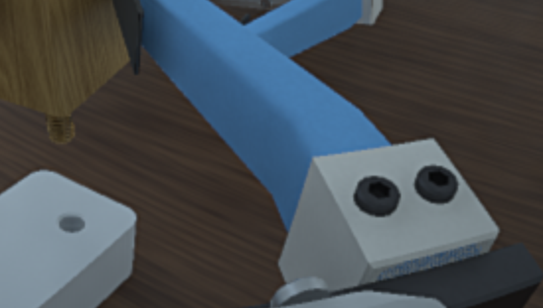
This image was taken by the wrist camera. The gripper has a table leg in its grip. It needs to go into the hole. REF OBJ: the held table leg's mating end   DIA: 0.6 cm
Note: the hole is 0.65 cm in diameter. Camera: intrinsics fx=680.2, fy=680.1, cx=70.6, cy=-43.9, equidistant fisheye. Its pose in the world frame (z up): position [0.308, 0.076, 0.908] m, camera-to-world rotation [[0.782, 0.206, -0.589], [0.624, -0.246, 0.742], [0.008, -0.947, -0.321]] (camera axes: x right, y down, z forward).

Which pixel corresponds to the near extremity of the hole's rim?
(72,230)
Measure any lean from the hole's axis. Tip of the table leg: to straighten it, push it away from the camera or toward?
Toward
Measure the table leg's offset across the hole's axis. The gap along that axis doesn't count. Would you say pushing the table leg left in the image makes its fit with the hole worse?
Yes
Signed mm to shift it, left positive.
-3 mm
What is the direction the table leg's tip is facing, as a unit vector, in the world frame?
[0.08, 0.11, -0.99]
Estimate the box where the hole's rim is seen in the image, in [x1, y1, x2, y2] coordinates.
[58, 213, 85, 230]
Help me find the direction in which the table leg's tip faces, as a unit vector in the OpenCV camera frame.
[0.13, 0.93, 0.35]
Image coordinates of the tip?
(61,136)
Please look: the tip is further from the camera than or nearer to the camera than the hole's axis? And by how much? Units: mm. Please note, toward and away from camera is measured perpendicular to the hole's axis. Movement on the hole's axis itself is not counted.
0 mm
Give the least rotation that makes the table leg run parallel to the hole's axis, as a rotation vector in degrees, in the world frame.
[-6, 5, 0]
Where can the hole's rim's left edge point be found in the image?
(58,222)
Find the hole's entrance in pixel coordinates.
(72,222)
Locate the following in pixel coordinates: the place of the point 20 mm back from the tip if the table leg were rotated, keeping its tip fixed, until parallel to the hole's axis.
(62,57)
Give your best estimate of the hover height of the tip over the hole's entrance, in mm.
26
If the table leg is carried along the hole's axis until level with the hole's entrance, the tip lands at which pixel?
(61,222)
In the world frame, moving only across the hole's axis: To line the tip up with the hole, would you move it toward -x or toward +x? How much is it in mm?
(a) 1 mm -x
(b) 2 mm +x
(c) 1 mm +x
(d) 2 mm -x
b
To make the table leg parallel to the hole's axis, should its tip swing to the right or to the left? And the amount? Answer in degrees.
8° left
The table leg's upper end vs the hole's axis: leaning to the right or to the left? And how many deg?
8° left
